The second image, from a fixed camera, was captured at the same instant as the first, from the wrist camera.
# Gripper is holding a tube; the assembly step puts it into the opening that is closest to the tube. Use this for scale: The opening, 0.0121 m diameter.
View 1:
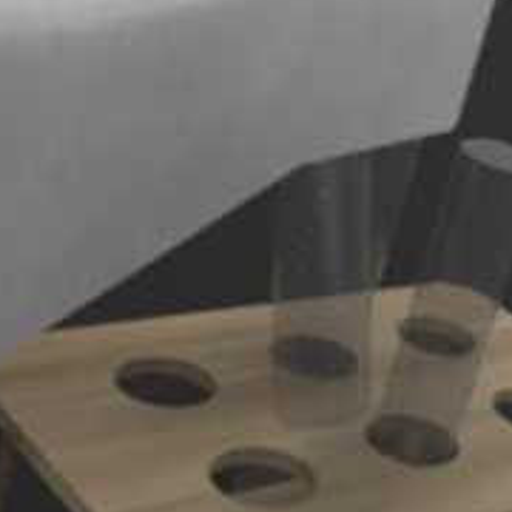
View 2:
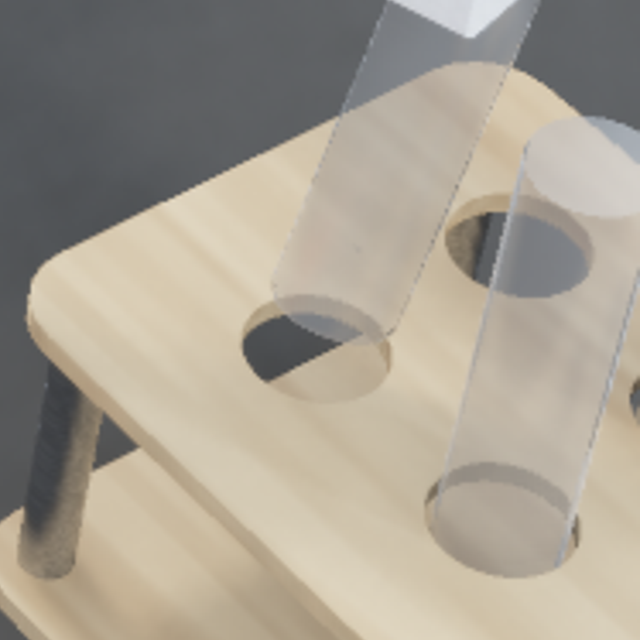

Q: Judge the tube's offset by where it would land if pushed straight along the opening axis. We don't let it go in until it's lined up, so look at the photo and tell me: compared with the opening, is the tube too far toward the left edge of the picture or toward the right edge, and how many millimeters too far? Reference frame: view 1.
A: Toward the right edge, 4.4 mm

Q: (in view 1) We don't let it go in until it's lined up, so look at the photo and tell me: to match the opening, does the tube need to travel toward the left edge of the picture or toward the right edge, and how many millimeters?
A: Toward the left edge, 4.4 mm

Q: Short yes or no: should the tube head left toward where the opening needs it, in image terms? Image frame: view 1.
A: Yes

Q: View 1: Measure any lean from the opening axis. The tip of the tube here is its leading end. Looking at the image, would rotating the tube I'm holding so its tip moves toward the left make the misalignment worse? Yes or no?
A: No

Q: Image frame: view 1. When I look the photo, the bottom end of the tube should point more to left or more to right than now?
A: left

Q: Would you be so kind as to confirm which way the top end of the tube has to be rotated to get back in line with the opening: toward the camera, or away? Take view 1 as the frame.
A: Toward

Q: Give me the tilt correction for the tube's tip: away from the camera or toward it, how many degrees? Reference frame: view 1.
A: Away from the camera, 12°

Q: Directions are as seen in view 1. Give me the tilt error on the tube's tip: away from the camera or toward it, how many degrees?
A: Toward the camera, 12°
